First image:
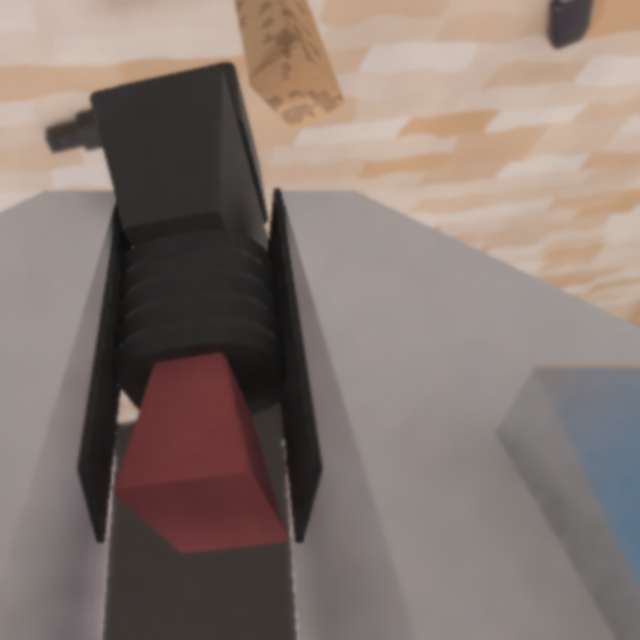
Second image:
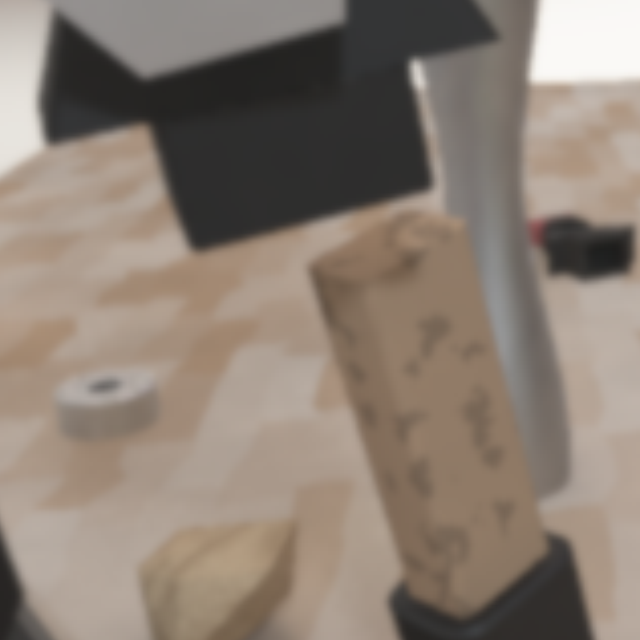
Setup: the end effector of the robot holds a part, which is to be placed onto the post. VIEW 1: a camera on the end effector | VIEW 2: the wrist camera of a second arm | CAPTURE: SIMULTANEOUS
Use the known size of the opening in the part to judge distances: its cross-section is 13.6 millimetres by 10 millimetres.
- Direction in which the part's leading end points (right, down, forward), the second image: [0.12, 0.89, 0.44]
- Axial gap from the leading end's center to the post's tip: 12 mm
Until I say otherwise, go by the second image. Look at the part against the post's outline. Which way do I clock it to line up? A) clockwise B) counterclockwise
B
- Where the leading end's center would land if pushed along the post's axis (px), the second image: (341, 331)
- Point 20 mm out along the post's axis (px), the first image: (325, 192)
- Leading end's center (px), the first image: (190, 128)
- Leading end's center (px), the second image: (298, 192)
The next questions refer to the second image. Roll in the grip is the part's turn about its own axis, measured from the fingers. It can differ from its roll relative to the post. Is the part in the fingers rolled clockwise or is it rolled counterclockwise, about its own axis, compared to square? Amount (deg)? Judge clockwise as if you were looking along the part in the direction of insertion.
13.5° counterclockwise
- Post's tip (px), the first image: (297, 91)
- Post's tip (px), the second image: (386, 243)
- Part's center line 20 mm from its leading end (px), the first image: (197, 265)
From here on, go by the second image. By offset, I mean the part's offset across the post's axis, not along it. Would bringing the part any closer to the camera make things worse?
Yes
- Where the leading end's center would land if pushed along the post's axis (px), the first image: (187, 72)
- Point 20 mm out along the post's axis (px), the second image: (324, 28)
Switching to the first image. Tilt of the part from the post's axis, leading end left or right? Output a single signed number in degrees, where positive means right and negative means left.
0.6
